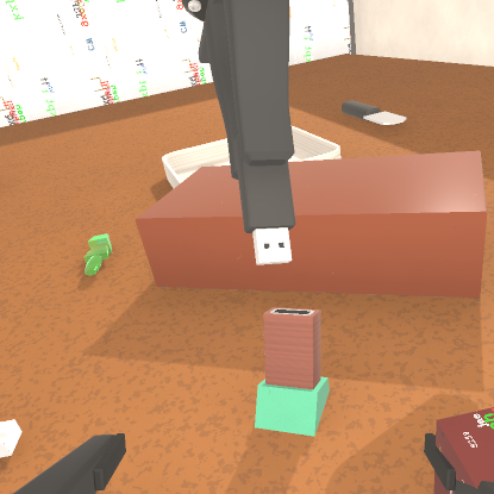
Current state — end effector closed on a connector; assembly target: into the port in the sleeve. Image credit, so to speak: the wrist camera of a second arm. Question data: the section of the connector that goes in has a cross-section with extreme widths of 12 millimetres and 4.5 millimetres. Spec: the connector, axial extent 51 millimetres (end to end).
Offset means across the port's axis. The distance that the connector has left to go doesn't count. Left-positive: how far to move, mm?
-5.9 mm

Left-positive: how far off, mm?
5.9 mm

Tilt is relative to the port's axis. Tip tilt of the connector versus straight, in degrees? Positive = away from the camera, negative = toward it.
-17°

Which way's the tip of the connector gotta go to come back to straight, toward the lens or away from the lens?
Away

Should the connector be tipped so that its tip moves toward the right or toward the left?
Its tip should move toward the left.

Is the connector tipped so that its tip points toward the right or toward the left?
Its tip points toward the right.

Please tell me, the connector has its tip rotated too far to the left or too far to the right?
Too far to the right.
